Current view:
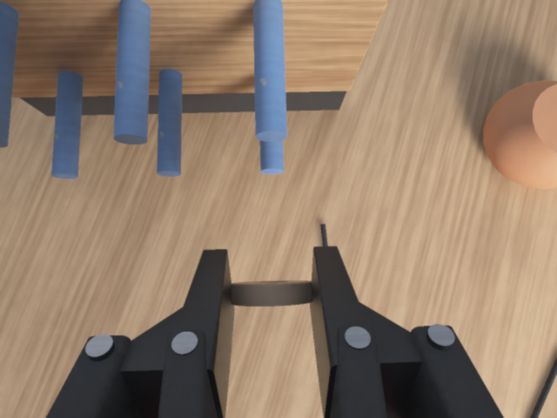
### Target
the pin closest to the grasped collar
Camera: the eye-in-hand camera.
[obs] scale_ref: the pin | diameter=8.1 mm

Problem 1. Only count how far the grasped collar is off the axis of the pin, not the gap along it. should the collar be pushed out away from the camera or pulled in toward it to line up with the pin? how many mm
pulled in toward the camera, 7.1 mm

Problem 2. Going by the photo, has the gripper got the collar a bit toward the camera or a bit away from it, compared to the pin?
A bit away from the camera, 7.1 mm.

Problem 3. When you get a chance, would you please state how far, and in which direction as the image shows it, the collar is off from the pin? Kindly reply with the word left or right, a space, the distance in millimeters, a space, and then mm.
left 0.9 mm

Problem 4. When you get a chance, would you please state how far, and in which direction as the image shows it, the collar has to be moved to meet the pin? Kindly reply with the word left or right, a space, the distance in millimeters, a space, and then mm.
right 0.9 mm

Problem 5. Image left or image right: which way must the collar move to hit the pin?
Image right
